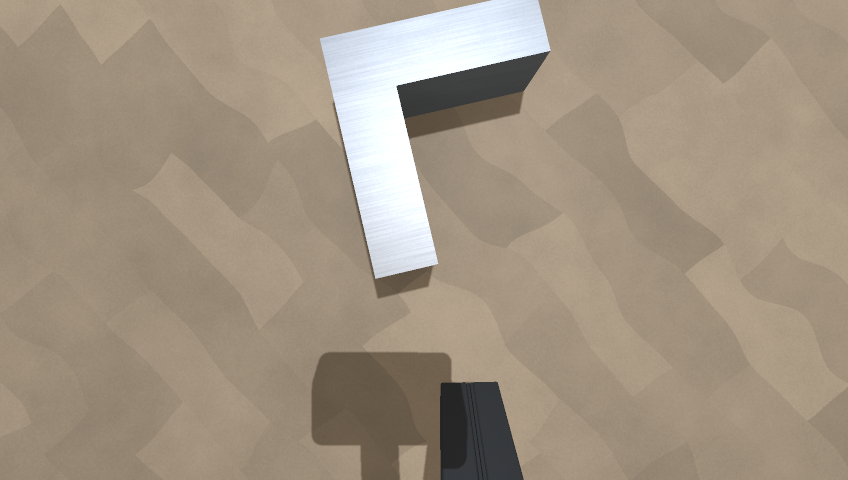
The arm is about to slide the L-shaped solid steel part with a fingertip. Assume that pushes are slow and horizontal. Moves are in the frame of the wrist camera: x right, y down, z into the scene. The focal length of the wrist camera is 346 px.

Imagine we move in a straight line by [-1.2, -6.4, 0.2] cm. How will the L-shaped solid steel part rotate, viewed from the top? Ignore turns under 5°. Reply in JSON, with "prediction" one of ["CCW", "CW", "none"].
{"prediction": "none"}

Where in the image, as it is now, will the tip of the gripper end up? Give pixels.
[434, 217]

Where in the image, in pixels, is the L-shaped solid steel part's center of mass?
[414, 122]
